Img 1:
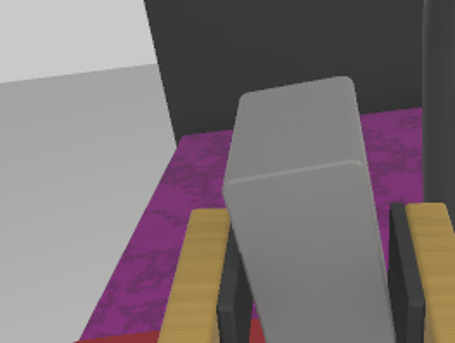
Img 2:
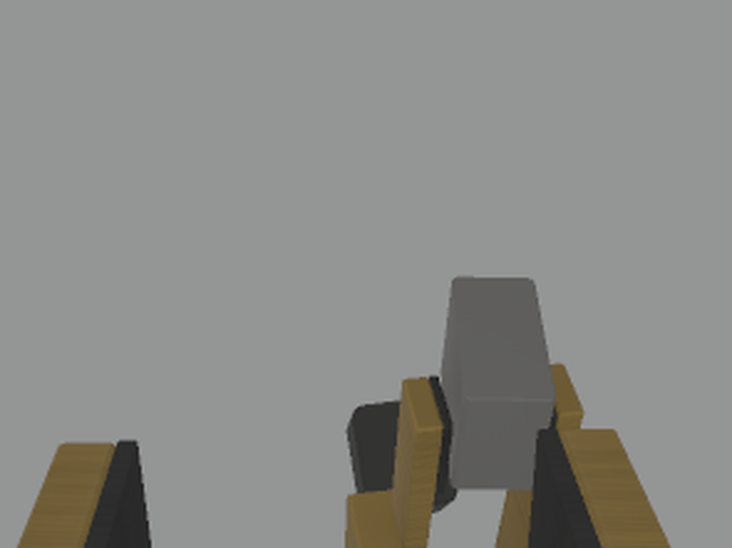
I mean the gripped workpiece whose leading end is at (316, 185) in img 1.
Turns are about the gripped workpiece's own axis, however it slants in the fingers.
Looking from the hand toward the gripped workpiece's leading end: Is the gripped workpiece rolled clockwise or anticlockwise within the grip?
anticlockwise
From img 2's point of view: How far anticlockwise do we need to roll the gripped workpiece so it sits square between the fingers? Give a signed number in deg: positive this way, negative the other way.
9
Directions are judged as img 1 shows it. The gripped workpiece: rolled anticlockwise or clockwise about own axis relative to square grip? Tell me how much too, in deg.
9° anticlockwise
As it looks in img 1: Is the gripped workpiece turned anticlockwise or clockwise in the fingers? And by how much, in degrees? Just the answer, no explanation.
9° anticlockwise
